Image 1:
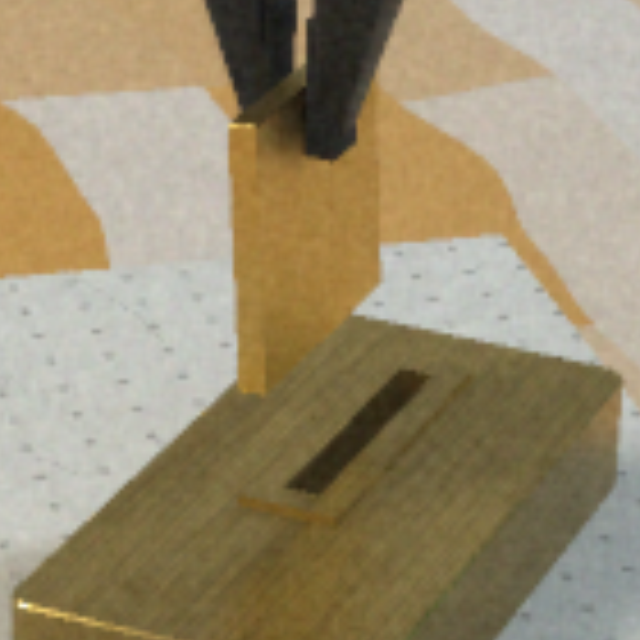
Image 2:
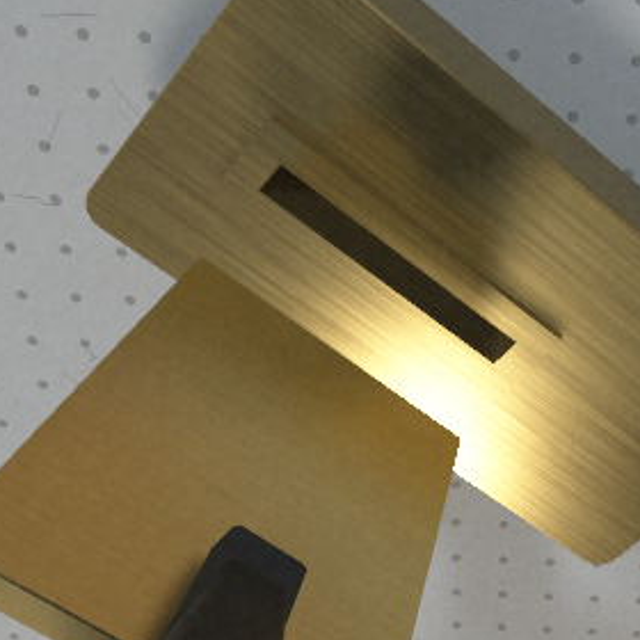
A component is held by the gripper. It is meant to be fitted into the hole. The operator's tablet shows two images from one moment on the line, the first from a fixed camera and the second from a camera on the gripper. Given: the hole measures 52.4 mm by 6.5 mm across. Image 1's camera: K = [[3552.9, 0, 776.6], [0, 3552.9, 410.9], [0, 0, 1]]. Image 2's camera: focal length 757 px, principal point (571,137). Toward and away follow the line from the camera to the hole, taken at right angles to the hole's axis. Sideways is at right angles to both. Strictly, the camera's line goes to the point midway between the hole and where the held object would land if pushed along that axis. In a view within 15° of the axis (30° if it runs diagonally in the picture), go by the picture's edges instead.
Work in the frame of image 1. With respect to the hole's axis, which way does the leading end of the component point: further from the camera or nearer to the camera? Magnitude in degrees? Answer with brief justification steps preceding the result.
If it were straight, the component would be seen about 64° from end-on
It's seen about 66° from end-on
Its rear end leans 66 - 64 = 2° further from the camera, so its leading end points nearer to the camera
Answer: nearer, 2 degrees

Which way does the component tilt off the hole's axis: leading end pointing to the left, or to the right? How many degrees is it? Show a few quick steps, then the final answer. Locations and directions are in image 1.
Leading end at (312,336)
30 mm back along its center line: (307,179)
If it were straight, that would be at (316,181)
The difference has a component of 9.5 px to the left
At about 5.8 px/mm, that's 9.5 / 5.8 = 1.6 mm
Its rear end leans asin(1.6 / 30) = 3° that way, so its leading end points to the right
Answer: right, 3 degrees

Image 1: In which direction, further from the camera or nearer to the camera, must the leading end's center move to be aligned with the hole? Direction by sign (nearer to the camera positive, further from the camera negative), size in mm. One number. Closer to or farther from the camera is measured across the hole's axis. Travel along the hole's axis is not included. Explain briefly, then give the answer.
Image 1: leading end at (312,336), hole at (361,429)
Image 2: leading end at (328,359), hole at (392,269)
Let g be the gap along the axis, d the offset away from image 1's camera, and s the offset to the right in image 1
s ≈ -9.2 mm
In image 1 it looks 16.3 mm out along the axis: 0.89 g + 0.46 d = 16.3
In image 2 it looks -3.1 mm across the axis (right is positive): -0.99 d - 0.12 s = -3.1
Solving: g = 16.1 mm, d = 4.2 mm
Answer: +4.2

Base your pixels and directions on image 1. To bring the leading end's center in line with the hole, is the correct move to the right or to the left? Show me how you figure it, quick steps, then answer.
Leading end at (312,336), hole at (361,429)
Gap along the axis ≈ 16.2 mm
Pushed straight in, it lands at (310,417)
Its miss has a component of 51.4 px to the left
Scale that way ≈ 5.62 px/mm
Offset = 51.4 / 5.62 = 9.1 mm
Answer: right
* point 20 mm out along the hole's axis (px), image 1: (364,328)
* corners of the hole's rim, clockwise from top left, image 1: (400,368), (433,375), (319,495), (284,487)
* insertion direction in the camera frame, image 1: [-0.08, 0.89, 0.44]
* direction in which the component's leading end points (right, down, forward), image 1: [-0.03, 0.90, 0.43]
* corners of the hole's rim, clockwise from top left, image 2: (280,164), (516,342), (493,364), (258,190)
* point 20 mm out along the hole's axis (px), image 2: (361,335)
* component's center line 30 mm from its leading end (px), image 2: (244,518)
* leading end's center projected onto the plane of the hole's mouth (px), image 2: (356,304)

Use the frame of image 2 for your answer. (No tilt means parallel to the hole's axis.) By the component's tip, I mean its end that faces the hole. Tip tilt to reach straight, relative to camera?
3° away from the camera.

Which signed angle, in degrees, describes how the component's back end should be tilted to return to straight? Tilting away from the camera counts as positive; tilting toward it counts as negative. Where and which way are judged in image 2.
-3°
